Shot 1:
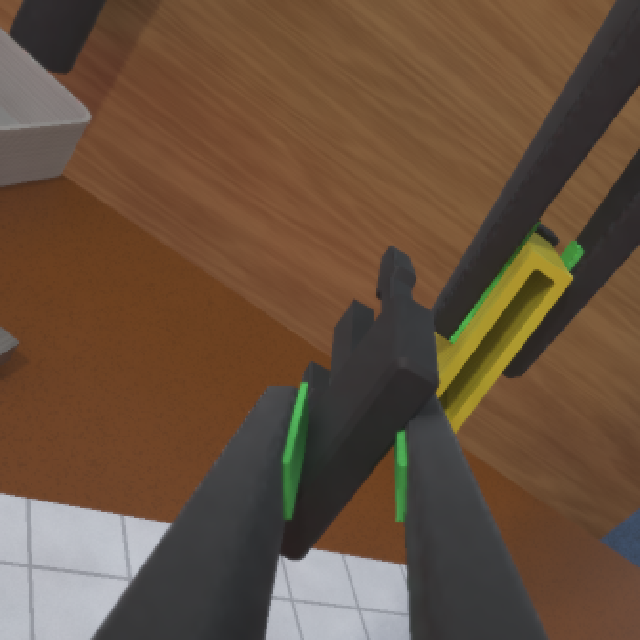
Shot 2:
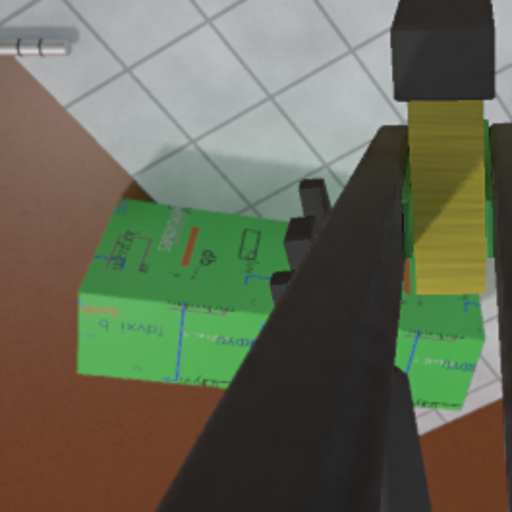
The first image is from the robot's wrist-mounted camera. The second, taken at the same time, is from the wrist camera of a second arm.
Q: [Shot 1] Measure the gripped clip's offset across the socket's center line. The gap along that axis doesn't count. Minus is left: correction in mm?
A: 26.0 mm

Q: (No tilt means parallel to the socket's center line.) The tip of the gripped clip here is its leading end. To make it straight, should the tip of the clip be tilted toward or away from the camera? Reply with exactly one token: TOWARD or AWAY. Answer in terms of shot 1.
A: AWAY

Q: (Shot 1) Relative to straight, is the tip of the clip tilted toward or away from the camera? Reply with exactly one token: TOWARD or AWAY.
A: TOWARD

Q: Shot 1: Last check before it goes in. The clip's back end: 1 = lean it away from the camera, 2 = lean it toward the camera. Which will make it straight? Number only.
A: 2

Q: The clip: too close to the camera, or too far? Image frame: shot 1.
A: Too close

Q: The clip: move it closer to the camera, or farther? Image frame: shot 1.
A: Farther

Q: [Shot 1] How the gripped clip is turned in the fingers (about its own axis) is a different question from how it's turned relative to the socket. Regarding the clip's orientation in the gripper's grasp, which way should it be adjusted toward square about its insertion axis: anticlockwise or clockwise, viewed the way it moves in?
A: Anticlockwise
